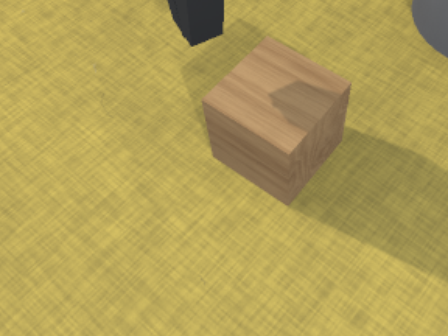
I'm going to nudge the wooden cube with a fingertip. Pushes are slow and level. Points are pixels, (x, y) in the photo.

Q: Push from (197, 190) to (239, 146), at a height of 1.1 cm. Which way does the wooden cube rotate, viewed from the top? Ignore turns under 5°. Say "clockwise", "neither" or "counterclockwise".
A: clockwise
